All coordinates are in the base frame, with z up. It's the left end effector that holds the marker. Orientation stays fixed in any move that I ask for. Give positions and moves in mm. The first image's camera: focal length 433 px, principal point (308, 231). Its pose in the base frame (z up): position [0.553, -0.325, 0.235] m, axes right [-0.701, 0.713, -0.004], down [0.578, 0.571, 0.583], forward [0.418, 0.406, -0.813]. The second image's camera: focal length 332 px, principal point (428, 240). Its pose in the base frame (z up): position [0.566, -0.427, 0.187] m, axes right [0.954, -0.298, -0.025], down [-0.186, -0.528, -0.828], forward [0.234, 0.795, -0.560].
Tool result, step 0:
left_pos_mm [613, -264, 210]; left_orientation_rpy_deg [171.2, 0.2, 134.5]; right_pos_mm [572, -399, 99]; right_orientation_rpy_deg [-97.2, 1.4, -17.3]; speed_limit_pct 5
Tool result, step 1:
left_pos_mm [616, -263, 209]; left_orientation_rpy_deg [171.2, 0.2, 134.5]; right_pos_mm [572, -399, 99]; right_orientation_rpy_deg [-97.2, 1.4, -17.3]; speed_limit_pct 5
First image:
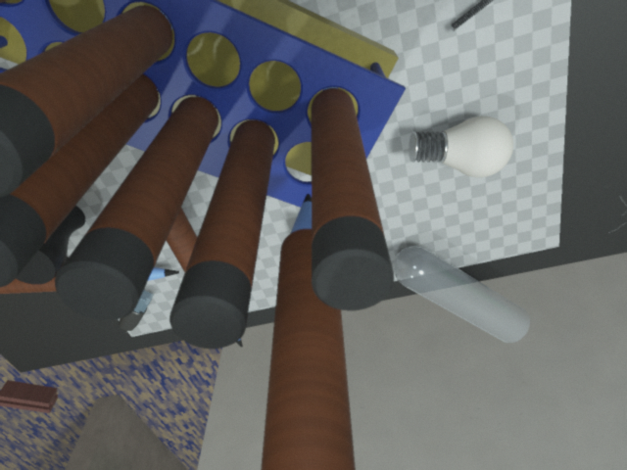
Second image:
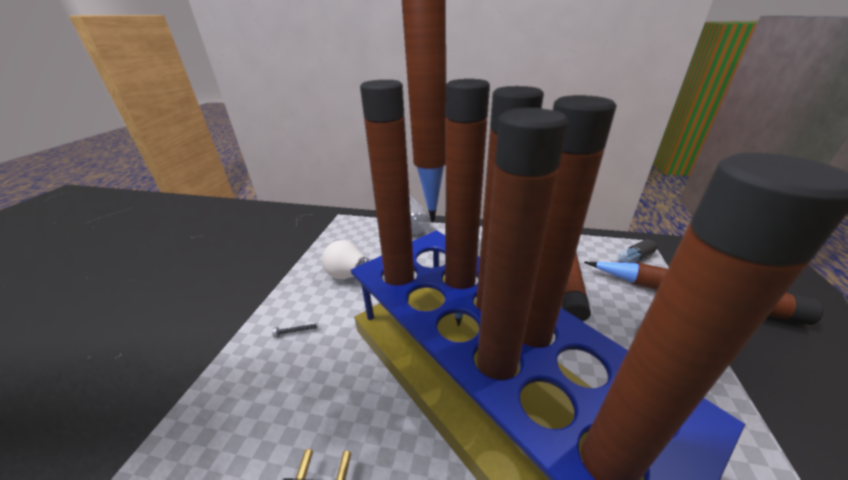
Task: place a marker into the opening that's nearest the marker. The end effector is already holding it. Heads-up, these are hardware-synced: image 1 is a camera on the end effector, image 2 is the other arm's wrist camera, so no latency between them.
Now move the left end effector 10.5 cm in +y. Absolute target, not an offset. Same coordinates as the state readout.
[616, -158, 209]
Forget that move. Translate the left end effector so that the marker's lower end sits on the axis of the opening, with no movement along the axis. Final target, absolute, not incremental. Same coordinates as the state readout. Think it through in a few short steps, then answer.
Now at [616, -263, 209]
Move by [-1, -1, 0]
x: 616 - 1 = 615
y: -263 - 1 = -264
z: 209 + 0 = 209
Answer: [615, -264, 209]
